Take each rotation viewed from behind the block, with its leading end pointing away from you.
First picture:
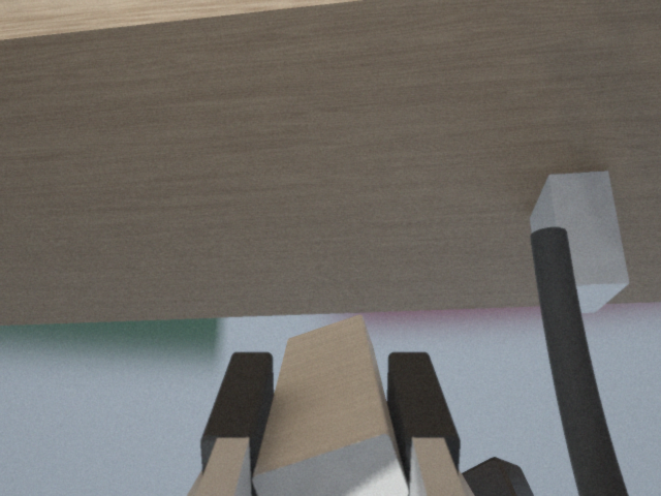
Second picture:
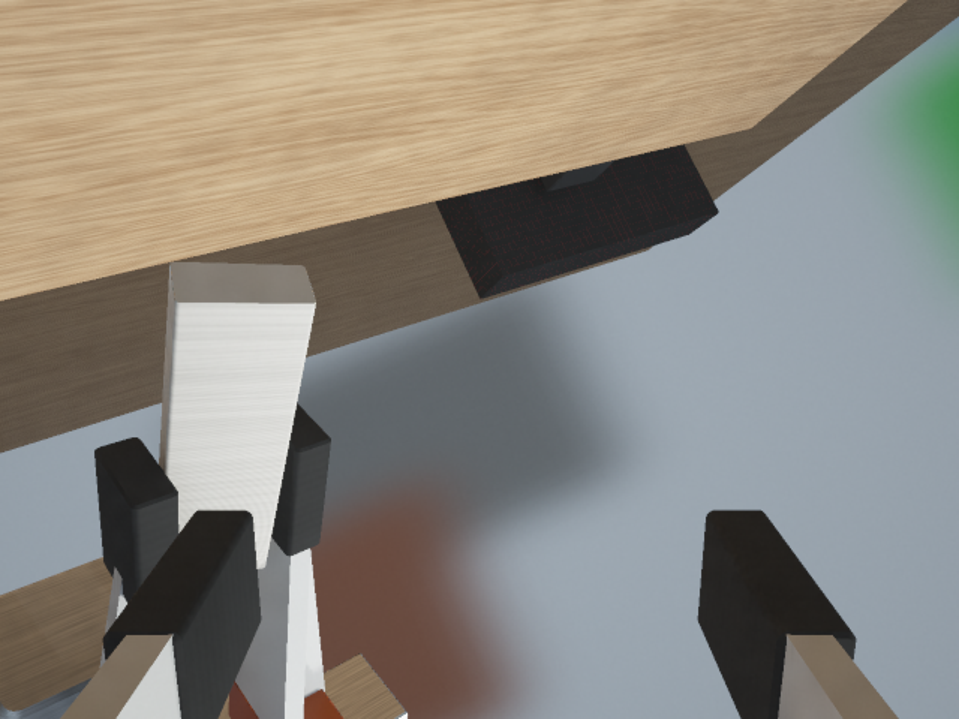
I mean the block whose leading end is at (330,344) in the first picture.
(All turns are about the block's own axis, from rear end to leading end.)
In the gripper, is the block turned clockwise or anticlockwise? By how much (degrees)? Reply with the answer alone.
anticlockwise, 19°
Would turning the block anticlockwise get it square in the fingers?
no
